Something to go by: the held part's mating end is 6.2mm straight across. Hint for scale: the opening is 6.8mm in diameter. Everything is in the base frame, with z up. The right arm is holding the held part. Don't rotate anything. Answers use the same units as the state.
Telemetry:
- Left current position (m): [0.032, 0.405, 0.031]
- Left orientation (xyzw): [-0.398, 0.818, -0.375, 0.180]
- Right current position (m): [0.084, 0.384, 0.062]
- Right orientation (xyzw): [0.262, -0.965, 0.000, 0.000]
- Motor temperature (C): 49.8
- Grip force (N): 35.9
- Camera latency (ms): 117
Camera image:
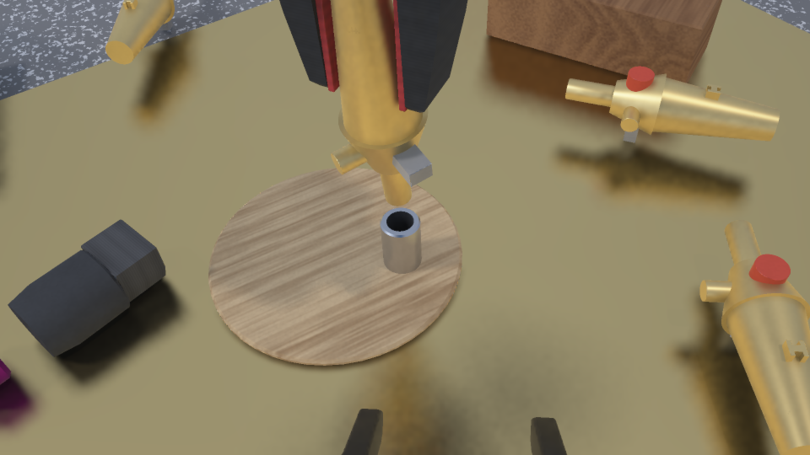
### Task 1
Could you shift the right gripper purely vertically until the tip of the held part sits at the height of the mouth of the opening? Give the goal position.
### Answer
[0.084, 0.384, 0.050]

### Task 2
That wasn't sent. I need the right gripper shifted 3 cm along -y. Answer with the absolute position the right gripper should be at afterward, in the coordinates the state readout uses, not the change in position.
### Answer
[0.084, 0.354, 0.062]
